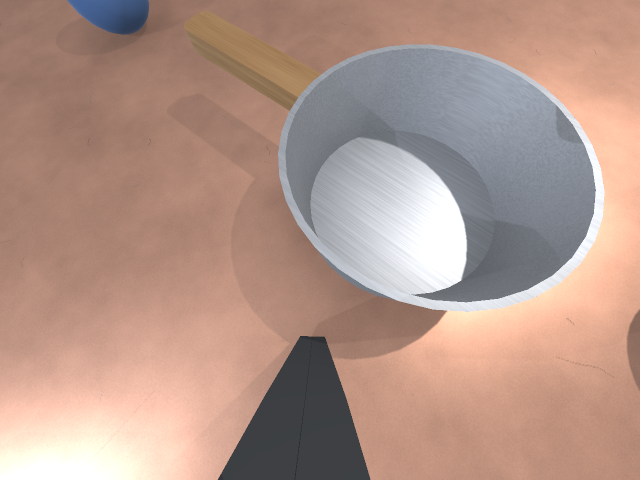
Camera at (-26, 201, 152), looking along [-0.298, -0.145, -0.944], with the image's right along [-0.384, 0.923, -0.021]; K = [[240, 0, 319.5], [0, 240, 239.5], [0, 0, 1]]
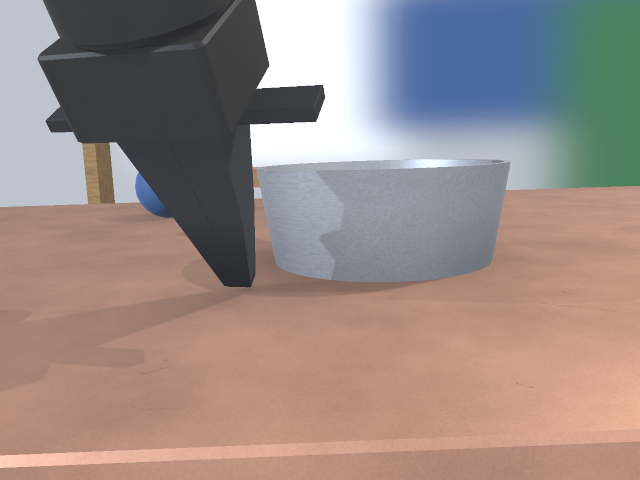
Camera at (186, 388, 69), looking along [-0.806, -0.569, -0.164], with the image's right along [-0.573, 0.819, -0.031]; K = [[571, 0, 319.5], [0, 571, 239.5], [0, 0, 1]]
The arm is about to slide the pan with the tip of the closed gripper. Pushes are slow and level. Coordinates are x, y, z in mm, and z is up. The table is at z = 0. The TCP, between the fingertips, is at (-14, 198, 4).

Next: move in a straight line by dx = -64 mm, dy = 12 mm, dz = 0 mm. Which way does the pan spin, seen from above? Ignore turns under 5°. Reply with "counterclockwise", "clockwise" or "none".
none
